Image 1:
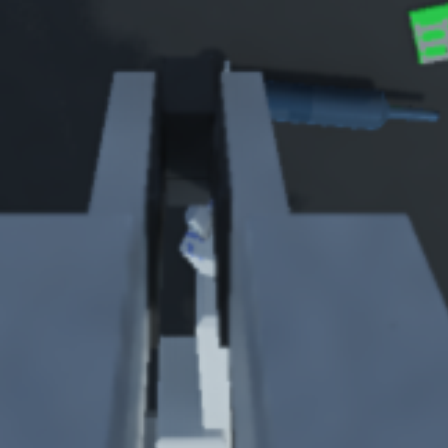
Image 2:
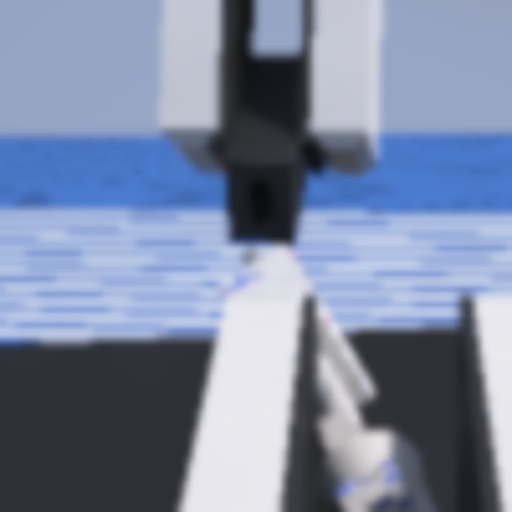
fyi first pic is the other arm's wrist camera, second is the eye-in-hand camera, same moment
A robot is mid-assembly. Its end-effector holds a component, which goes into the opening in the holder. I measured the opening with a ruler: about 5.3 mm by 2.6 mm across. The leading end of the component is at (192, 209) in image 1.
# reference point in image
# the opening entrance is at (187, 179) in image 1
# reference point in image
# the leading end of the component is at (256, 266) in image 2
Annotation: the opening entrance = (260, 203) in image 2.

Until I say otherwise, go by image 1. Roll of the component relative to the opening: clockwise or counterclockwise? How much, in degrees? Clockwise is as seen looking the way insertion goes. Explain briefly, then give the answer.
Across its tip, its midline runs from (187, 221) to (198, 198)
Matched to the opening, that would run from (192, 221) to (192, 198)
So it's rolled about 26° counterclockwise
Answer: Counterclockwise, 26°

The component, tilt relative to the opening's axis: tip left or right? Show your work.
Tip at (192, 209)
10 mm back along its center line: (211, 232)
If it were straight, that would be at (192, 234)
The difference has a component of 18.9 px right
At about 5.48 px/mm, that's 18.9 / 5.48 = 3.4 mm
Its tail end leans asin(3.4 / 10) = 20° that way, so its tip points left
Answer: Left

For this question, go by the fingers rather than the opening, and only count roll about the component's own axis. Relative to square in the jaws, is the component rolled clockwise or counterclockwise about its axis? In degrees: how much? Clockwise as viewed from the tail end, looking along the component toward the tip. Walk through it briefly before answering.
Across its tip, its midline runs from (187, 221) to (198, 198)
Square in the fingers, that would run from (192, 221) to (192, 198)
So it's rolled about 25° counterclockwise
Answer: Counterclockwise, 25°

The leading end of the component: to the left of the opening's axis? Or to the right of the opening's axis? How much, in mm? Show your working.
Tip at (192, 209), opening at (187, 179)
Gap along the axis ≈ 12.3 mm
Pushed straight in, it lands at (193, 176)
Its miss has a component of 5.5 px right
Scale that way ≈ 6.13 px/mm
Offset = 5.5 / 6.13 = 0.9 mm
Answer: Right, 0.9 mm
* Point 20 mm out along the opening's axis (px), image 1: (187, 231)
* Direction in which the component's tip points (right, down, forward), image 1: [-0.34, -0.48, -0.81]
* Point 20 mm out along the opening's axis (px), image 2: (237, 301)
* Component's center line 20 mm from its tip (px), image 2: (313, 373)
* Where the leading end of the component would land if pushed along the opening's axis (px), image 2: (269, 208)
